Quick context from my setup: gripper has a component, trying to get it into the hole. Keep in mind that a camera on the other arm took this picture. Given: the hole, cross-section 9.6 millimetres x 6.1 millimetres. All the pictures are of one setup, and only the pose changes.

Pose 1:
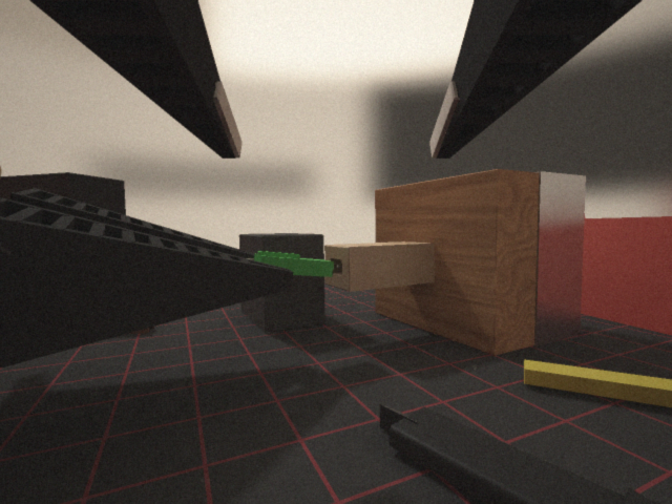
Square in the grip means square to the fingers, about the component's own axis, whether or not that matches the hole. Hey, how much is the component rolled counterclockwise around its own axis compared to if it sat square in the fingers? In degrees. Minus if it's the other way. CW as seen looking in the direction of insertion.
8
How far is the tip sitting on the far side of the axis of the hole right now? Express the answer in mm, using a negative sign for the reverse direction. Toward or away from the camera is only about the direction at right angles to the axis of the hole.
-2.2
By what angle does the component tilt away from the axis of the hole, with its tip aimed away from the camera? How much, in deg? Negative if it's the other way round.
-3
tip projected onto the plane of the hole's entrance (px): (338, 267)

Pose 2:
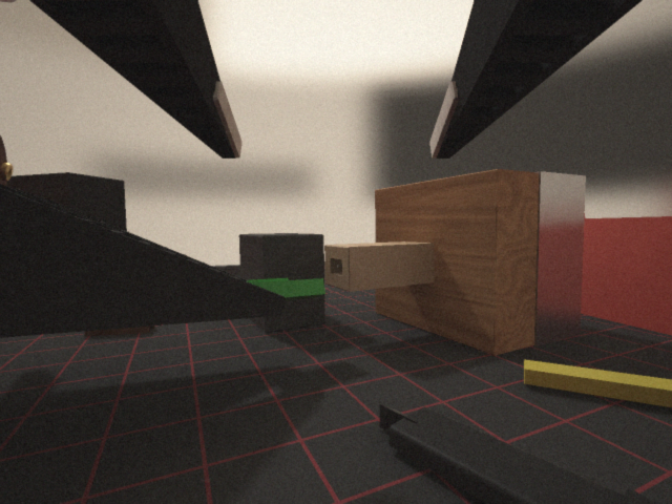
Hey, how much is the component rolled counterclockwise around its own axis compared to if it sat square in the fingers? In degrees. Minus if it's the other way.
18
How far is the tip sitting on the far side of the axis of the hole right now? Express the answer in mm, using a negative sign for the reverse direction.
-2.2
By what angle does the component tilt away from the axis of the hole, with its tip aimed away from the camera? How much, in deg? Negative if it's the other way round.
5
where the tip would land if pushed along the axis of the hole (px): (340, 286)

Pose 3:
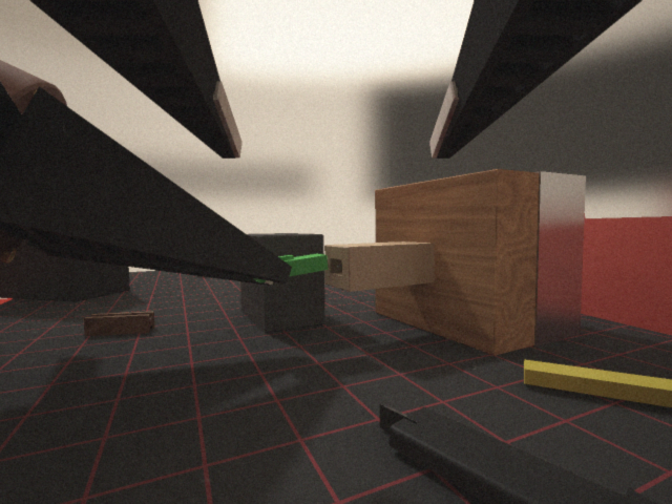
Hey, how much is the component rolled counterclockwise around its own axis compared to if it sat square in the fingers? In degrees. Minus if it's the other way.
-9
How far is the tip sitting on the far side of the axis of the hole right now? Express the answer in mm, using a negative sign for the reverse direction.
4.0
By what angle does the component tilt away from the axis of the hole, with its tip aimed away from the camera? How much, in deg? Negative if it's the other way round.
-4
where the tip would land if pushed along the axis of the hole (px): (330, 260)

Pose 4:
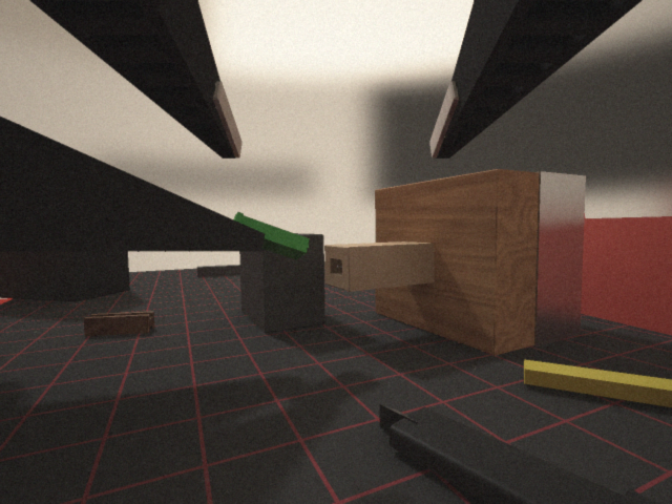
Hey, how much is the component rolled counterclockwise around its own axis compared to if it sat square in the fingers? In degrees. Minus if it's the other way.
19
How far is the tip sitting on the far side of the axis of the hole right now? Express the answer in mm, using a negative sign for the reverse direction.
-0.5
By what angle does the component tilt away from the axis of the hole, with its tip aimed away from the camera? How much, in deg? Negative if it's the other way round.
-5
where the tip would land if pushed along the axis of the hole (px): (335, 248)

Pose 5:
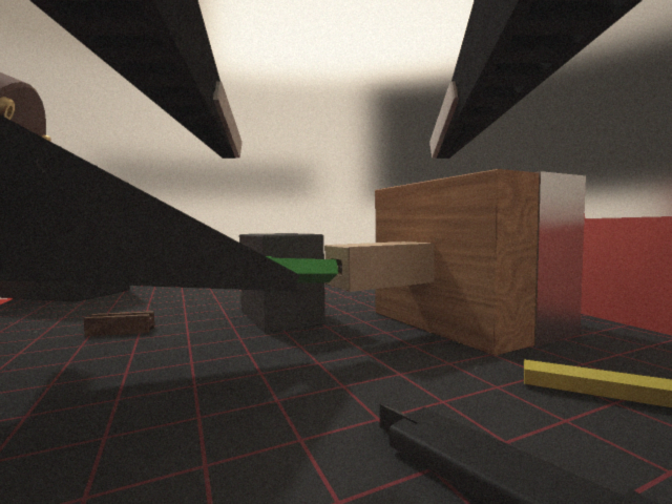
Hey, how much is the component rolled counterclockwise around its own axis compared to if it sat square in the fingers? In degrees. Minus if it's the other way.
29
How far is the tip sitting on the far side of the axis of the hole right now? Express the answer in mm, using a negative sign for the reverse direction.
-2.1
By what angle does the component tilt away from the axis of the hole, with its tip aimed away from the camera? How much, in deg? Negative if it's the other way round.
-2
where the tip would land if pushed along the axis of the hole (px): (338, 271)

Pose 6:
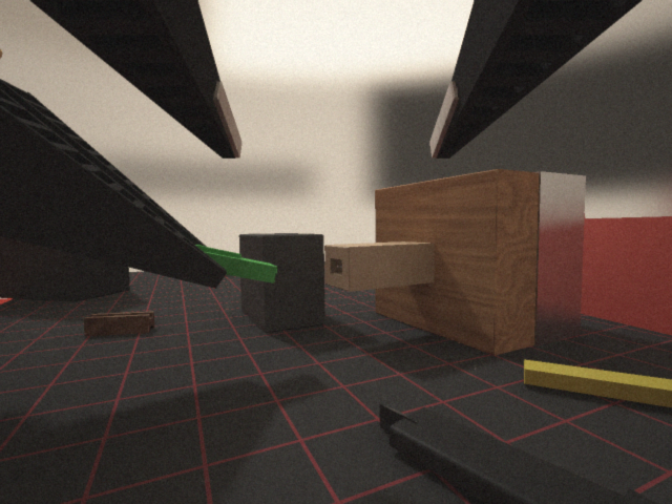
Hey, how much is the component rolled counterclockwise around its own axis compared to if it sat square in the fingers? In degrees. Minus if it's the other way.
7
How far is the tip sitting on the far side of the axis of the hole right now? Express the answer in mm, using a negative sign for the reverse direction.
-1.2
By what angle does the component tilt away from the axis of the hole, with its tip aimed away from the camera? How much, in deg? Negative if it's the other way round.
0
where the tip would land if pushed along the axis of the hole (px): (337, 268)

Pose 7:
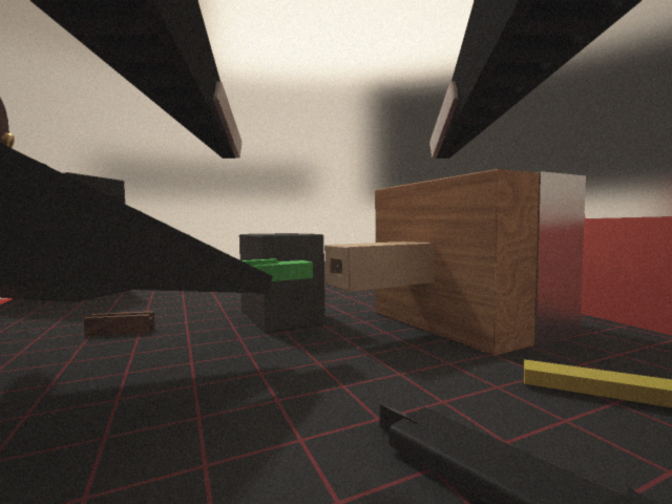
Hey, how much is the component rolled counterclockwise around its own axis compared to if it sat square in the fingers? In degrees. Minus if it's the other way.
0
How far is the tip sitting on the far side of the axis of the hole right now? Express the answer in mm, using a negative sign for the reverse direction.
0.0
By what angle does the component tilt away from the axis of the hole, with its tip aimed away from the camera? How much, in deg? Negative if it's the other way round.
0
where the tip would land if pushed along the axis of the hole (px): (335, 266)

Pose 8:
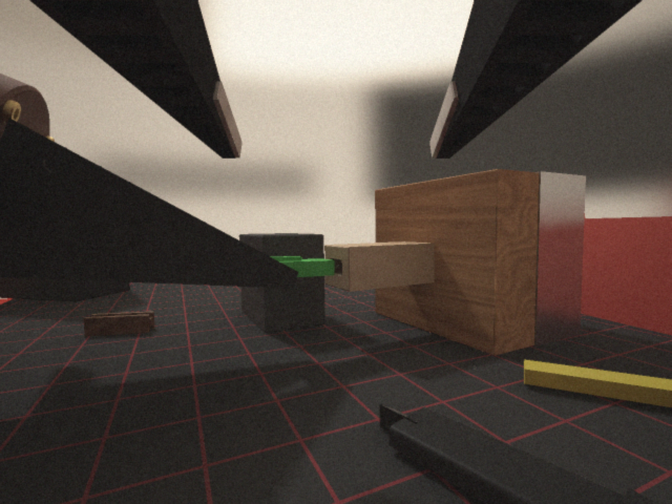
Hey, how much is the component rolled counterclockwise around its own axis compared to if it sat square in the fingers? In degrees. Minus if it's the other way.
0
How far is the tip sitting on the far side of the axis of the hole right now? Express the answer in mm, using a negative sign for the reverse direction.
1.8
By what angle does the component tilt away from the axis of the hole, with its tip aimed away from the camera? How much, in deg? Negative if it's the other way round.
2
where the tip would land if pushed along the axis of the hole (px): (333, 266)
